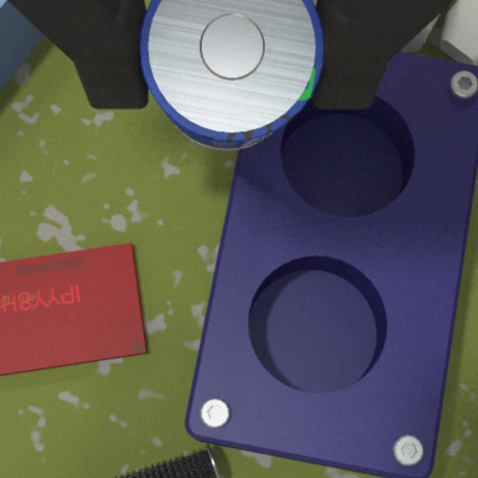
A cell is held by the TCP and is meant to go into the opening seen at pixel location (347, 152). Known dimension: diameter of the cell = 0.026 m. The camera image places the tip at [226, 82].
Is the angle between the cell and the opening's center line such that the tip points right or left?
left
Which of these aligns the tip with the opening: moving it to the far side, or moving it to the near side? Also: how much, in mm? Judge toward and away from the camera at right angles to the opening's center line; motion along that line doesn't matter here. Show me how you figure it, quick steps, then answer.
Tip at [226, 82], opening at [347, 152]
Gap along the axis ≈ 11.3 mm
Pushed straight in, it lands at [227, 104]
Its miss has a component of 27.9 px to the far side
Scale that way ≈ 4.68 px/mm
Offset = 27.9 / 4.68 = 6.0 mm
So: near side, 6.0 mm
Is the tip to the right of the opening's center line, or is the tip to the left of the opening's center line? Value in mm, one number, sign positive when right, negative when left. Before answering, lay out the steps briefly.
Tip at [226, 82], opening at [347, 152]
Gap along the axis ≈ 11.3 mm
Pushed straight in, it lands at [227, 104]
Its miss has a component of 126.9 px left
Scale that way ≈ 4.93 px/mm
Offset = 126.9 / 4.93 = 25.7 mm
So: -25.7
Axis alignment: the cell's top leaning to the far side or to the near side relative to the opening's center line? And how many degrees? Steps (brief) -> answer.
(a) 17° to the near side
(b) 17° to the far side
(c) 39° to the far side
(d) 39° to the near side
If it were straight, the cell would be seen about 23° from end-on
It's seen about 6° from end-on
Its top leans 23 - 6 = 17° to the near side, so its tip points to the far side
So: a
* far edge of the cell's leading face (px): [239, 14]
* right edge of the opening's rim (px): [414, 163]
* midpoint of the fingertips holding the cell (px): [230, 65]
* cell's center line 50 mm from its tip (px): [232, 47]
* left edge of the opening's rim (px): [281, 141]
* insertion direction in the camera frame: [0.00, 0.19, 0.98]
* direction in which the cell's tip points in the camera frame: [-0.02, -0.11, 0.99]
